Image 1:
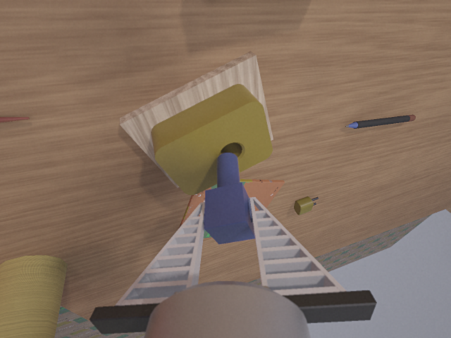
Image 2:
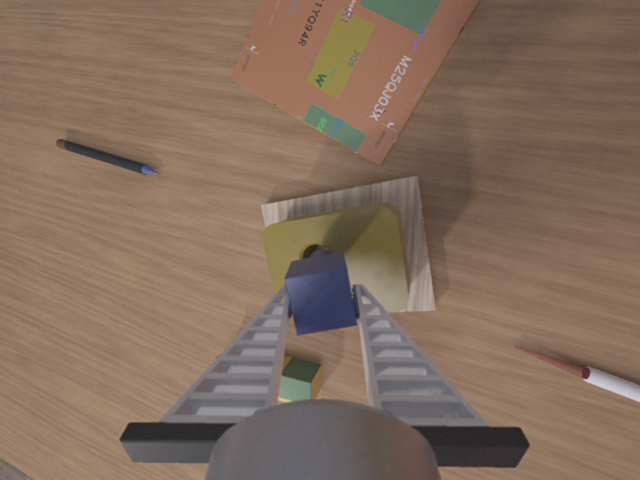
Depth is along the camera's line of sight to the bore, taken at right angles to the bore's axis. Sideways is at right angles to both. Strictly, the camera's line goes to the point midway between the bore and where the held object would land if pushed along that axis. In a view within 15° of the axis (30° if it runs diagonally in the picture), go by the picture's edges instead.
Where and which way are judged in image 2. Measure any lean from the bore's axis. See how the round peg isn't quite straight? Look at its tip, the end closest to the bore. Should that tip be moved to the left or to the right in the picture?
Right

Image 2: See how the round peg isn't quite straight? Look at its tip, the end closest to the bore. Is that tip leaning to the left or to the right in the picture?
Left

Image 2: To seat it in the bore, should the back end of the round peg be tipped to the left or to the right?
left

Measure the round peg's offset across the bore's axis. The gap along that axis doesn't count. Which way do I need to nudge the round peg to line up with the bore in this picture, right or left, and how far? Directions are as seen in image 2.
Left, 6.4 mm
